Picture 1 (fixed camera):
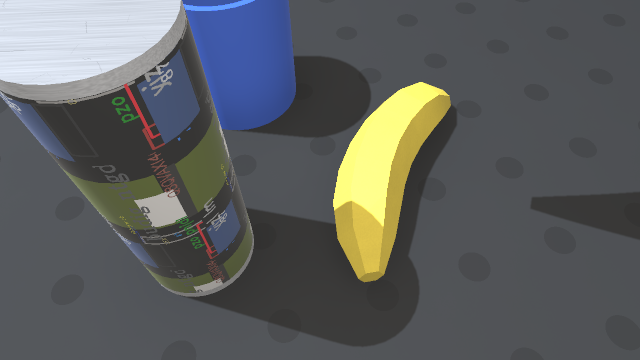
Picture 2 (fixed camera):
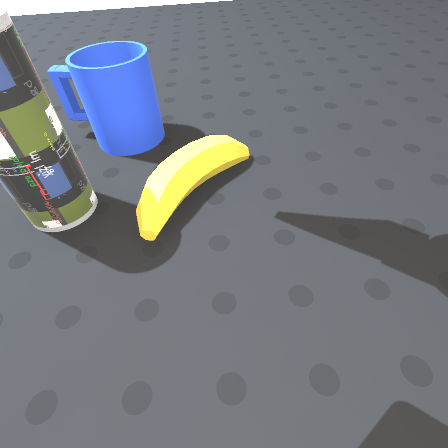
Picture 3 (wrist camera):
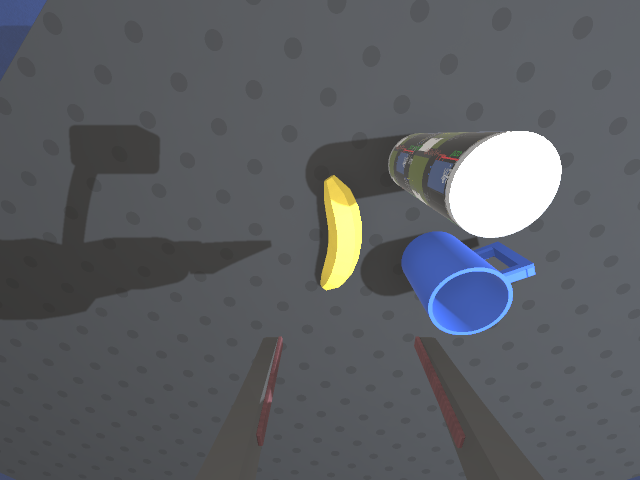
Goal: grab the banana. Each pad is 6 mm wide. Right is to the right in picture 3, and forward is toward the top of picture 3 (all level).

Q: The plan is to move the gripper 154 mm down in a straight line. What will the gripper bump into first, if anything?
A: Nothing
